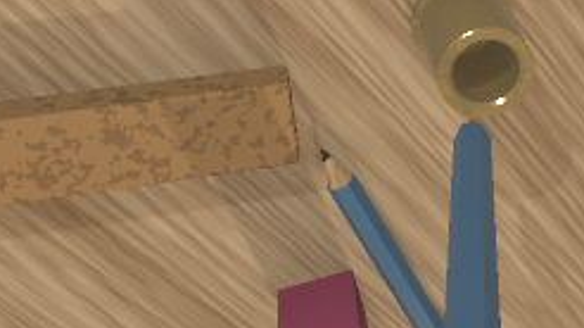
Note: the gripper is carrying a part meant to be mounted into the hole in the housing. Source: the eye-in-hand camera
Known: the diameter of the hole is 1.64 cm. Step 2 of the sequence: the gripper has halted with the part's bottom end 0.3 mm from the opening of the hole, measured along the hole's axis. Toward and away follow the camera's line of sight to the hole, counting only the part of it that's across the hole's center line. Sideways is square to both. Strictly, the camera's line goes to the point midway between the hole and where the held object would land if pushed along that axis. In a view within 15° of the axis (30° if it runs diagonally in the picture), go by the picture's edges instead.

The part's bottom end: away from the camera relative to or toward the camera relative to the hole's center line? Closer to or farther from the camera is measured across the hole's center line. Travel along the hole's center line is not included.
Away
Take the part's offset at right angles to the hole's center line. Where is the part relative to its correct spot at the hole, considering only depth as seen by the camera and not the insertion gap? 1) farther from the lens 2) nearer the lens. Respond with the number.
1
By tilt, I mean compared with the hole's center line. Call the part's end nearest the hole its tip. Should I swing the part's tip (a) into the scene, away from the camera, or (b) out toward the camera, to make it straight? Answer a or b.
b
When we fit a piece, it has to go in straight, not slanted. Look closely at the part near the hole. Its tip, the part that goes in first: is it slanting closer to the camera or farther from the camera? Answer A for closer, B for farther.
B
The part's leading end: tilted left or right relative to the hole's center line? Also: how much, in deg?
Right, 7 deg
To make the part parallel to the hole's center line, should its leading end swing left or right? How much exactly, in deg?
Left, 7 deg
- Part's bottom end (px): (472, 120)
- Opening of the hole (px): (486, 73)
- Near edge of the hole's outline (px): (474, 45)
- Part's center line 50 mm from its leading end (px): (472, 219)
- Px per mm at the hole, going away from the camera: 3.7
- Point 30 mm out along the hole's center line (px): (518, 139)
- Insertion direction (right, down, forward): [-0.20, -0.39, 0.90]
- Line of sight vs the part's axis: 21 deg
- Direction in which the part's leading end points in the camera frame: [0.00, -0.25, 0.97]
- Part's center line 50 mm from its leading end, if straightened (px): (524, 251)
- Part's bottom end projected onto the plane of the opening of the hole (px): (472, 119)
